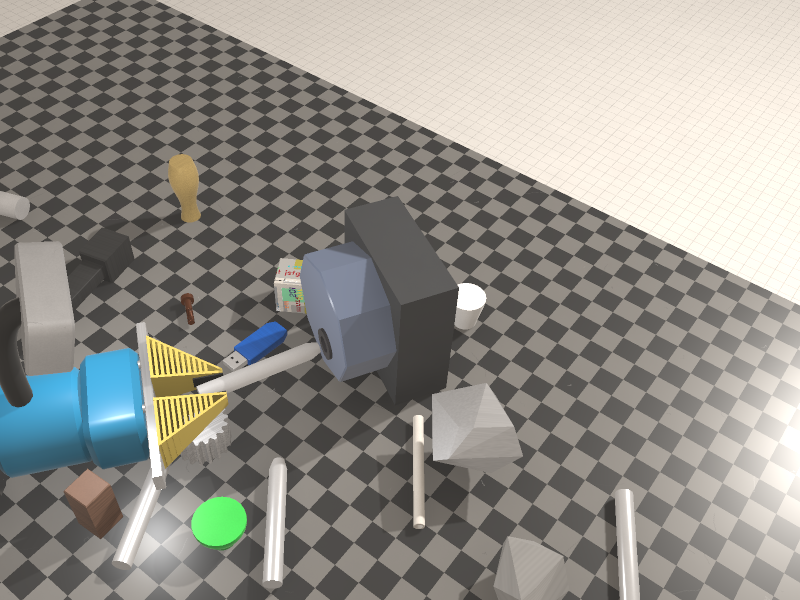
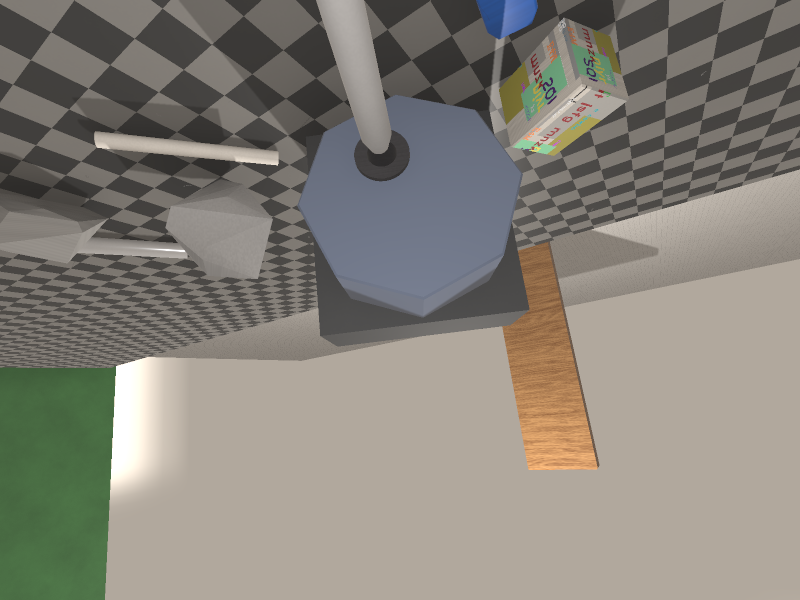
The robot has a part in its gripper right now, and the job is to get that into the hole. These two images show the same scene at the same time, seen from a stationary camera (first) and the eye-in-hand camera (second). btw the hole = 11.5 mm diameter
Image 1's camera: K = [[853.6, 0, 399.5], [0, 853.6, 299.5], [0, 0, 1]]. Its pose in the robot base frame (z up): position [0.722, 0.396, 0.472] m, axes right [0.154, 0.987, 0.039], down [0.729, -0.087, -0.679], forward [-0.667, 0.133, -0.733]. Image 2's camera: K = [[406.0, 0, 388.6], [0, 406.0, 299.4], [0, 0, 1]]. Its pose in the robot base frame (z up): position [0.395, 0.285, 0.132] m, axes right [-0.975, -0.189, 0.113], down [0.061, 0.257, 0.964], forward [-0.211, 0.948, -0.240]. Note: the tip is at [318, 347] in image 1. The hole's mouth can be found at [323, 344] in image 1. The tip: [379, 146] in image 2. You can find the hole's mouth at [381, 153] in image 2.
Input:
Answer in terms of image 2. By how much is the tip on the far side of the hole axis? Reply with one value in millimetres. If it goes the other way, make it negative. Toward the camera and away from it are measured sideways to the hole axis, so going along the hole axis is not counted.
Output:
0.6

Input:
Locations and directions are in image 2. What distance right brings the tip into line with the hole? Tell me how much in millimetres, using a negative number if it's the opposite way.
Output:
0.5

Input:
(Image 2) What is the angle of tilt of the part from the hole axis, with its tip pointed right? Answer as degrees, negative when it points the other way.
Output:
4

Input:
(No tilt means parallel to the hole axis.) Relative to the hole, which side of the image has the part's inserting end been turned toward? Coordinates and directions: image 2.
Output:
Right

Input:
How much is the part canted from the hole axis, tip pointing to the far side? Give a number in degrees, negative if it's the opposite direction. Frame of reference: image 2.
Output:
-3

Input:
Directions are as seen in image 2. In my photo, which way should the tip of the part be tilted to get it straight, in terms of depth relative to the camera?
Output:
Away from the camera

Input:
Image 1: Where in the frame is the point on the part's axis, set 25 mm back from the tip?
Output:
[283, 361]

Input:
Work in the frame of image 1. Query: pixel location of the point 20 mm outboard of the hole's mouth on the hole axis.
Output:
[294, 353]

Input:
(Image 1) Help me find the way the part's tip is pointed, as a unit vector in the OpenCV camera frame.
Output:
[0.88, -0.35, 0.31]

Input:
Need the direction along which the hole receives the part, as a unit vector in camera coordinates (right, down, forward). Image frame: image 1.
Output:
[0.91, -0.27, 0.30]

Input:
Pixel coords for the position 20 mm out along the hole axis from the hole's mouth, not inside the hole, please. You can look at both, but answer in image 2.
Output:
[376, 118]

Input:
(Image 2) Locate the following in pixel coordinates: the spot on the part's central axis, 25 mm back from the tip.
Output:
[366, 96]

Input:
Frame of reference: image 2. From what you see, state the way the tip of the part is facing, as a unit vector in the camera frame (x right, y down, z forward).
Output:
[0.14, 0.26, 0.95]

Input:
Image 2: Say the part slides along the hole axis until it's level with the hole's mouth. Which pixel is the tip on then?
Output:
[380, 152]

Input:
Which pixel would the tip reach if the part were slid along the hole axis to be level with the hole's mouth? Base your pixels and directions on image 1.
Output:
[324, 345]
